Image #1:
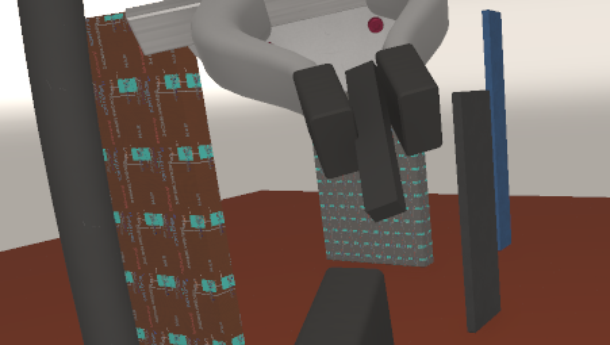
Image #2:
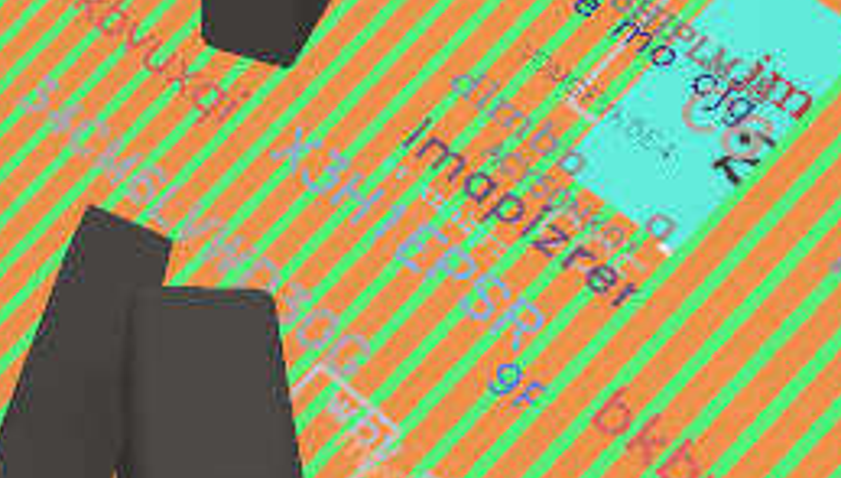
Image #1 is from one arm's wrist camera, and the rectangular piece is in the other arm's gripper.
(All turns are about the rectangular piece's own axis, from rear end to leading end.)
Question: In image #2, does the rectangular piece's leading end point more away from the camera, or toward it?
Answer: away

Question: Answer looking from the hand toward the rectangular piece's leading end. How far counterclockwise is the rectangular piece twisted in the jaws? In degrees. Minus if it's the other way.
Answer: -19

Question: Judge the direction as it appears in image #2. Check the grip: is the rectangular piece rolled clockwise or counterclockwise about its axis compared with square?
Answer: clockwise

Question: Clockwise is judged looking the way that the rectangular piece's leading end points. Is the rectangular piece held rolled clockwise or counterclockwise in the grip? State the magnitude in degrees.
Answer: clockwise, 19°

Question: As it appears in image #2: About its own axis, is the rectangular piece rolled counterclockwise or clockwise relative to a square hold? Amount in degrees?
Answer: clockwise, 19°
